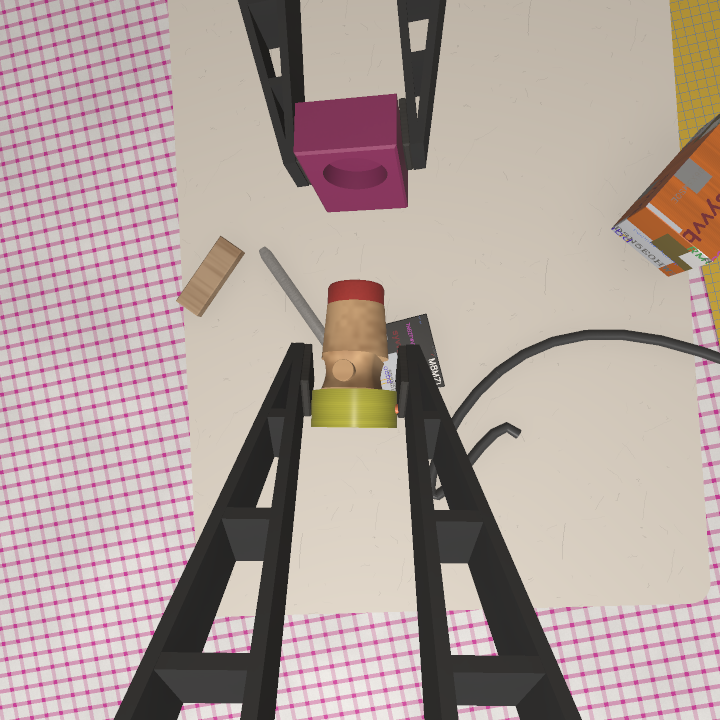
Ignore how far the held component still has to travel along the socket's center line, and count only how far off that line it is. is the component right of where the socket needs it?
yes

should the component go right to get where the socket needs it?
no

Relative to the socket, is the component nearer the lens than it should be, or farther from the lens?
Farther

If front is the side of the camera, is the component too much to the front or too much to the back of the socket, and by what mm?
Too much to the back, 5 mm.
